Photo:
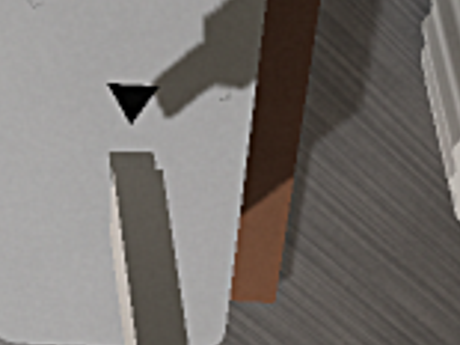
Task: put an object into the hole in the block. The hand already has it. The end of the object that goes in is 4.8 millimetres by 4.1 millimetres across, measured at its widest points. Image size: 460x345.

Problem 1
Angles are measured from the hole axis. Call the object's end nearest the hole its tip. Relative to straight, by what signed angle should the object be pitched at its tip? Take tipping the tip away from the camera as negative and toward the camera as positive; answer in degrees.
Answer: +2°
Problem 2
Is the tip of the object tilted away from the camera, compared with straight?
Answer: Yes
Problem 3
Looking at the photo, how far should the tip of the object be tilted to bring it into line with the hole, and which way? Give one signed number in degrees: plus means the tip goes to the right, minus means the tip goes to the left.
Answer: 5°
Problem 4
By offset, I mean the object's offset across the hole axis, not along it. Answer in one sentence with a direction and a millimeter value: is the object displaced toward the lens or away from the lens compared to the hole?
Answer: It is displaced 4 mm away from the lens.
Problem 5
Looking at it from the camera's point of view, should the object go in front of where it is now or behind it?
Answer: front
